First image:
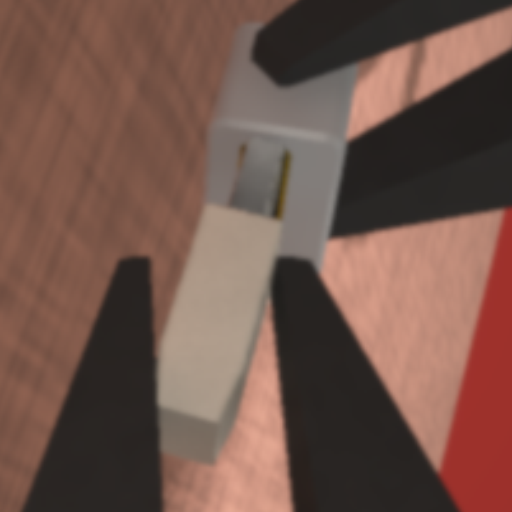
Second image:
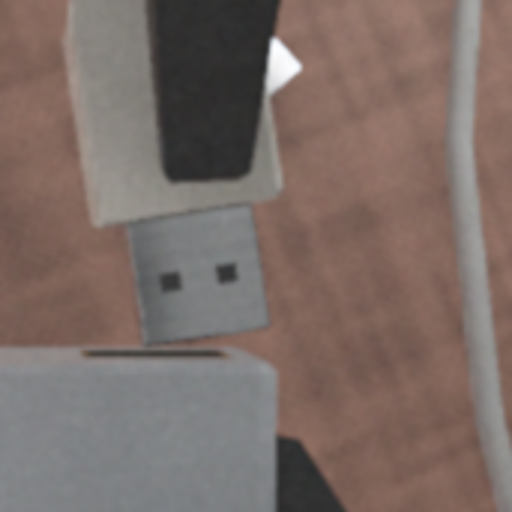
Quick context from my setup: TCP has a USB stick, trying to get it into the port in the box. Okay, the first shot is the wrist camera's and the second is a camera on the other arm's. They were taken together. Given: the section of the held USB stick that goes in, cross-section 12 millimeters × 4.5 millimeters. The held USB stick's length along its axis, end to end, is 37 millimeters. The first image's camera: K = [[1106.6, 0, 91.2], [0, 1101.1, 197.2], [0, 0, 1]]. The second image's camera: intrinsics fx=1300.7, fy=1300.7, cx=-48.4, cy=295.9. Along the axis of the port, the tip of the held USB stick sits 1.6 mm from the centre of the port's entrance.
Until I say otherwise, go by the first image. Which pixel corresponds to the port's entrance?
x=261, y=183

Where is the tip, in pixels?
x=263, y=167

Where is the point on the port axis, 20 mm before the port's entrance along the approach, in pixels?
x=235, y=306

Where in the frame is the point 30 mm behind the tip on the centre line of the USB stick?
x=200, y=382

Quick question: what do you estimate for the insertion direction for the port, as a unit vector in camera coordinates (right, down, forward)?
[0.25, -0.73, 0.64]

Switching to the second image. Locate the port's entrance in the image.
x=154, y=354

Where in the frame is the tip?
x=204, y=337

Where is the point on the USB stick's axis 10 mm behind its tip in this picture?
x=188, y=233

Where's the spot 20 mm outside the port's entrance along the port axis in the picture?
x=156, y=143

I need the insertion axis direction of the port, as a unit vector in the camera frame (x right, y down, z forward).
[0.00, 1.00, 0.06]

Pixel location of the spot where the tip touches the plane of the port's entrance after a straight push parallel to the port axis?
x=204, y=354

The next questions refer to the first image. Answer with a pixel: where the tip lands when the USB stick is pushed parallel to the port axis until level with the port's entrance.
x=265, y=158

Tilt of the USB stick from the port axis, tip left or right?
right

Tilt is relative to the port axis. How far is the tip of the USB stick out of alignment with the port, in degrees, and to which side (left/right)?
3 degrees, right

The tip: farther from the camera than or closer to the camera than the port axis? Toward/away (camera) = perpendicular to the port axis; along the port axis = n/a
closer

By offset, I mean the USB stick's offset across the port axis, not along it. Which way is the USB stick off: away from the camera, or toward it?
toward

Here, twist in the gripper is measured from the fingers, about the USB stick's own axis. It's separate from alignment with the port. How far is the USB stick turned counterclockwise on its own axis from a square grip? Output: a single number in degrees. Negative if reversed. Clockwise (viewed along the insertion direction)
+3

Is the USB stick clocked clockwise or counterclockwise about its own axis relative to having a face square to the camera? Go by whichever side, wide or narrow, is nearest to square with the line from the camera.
counterclockwise

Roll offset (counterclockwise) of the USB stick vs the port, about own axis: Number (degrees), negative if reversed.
-2

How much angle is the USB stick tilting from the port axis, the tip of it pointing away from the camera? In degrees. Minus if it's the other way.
-9

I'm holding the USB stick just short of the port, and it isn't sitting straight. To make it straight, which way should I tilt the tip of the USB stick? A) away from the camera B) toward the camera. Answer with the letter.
A

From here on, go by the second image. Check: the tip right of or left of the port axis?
right

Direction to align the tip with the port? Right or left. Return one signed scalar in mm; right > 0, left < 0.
-4.7
